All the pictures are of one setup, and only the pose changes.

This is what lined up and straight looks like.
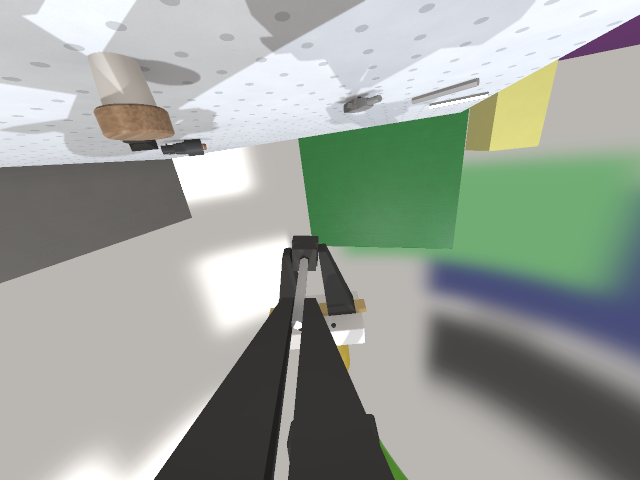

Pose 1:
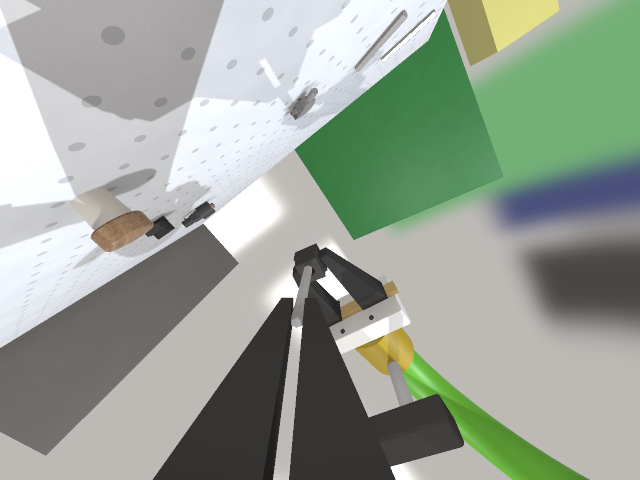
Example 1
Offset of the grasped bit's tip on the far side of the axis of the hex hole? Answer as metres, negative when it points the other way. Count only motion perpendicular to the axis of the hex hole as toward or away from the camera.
-0.0048

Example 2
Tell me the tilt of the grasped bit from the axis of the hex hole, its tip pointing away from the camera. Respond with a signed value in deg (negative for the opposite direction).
8
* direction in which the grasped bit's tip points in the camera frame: [0.05, -0.31, 0.95]
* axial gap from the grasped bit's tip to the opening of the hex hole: 0.0032 m

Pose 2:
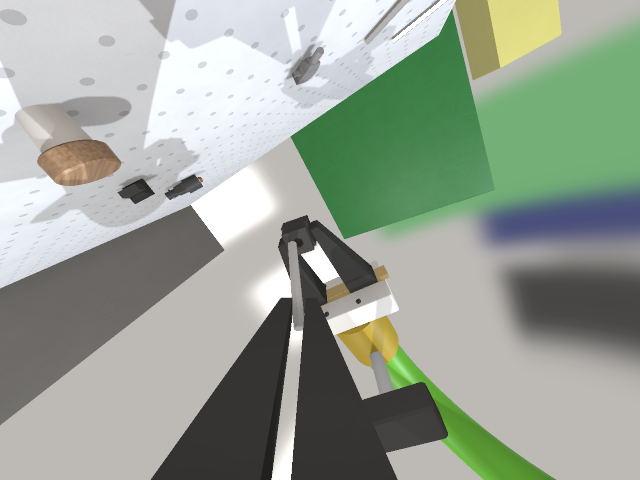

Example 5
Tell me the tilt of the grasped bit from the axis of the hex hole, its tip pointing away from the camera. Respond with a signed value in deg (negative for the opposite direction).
-17
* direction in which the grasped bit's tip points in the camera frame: [-0.15, -0.71, 0.69]
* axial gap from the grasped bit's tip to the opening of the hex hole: 0.0024 m

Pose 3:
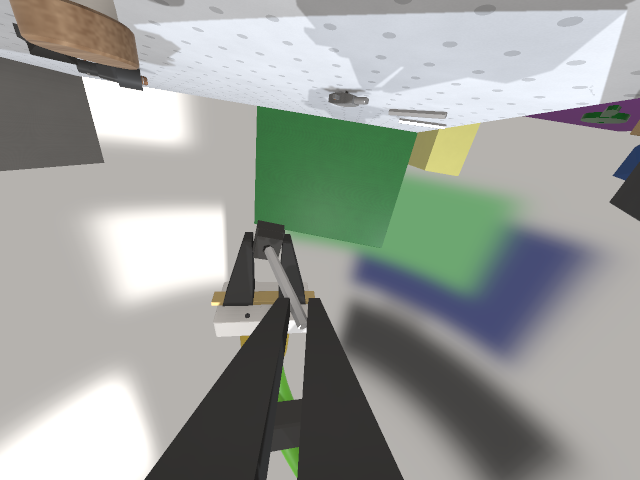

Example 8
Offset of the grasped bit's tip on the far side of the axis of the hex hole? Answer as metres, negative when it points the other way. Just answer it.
-0.0033

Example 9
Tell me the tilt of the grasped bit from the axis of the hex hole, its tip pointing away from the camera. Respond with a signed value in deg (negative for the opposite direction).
-8
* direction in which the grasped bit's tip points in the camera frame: [-0.45, -0.62, 0.64]
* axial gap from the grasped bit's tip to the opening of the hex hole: 0.0053 m
